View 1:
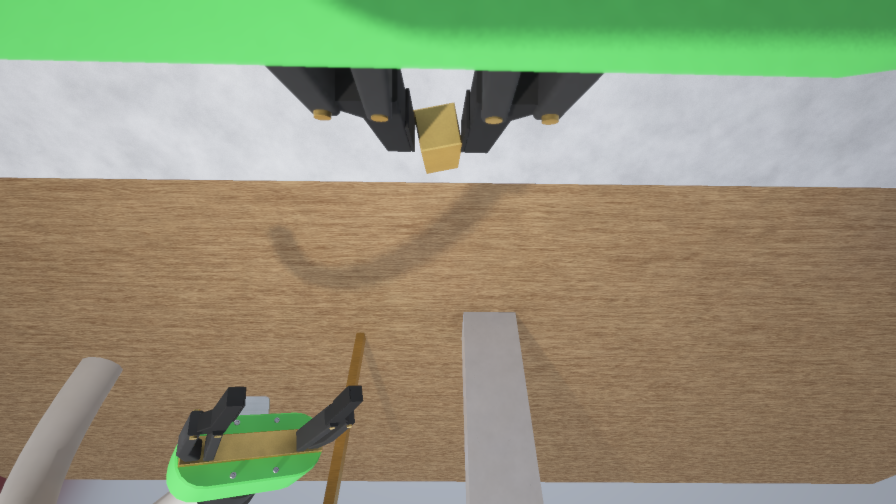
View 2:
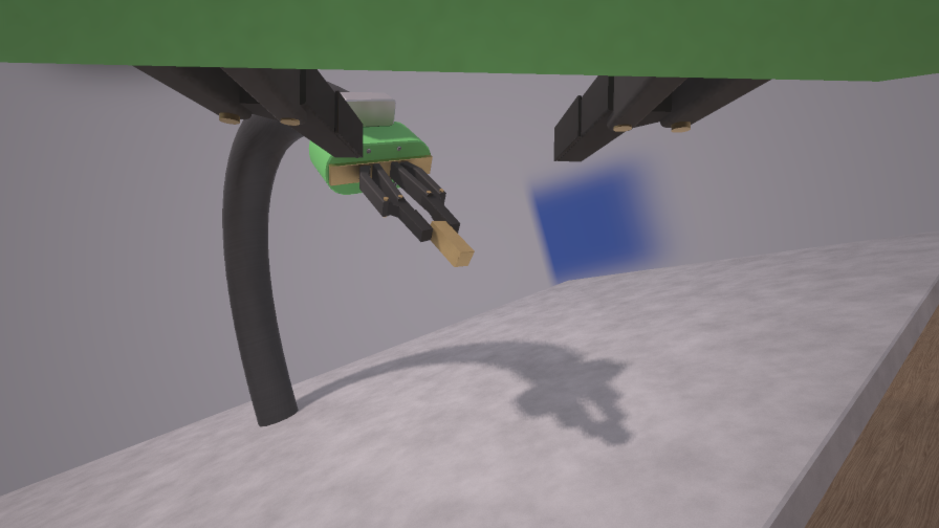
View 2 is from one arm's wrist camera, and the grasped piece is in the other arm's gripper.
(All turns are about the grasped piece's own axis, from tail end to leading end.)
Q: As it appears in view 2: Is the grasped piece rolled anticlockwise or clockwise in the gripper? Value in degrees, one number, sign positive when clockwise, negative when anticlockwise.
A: 12
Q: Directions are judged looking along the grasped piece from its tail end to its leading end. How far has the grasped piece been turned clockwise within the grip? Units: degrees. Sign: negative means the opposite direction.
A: -12
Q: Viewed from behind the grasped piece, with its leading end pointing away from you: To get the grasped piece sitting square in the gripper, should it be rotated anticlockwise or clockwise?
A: clockwise
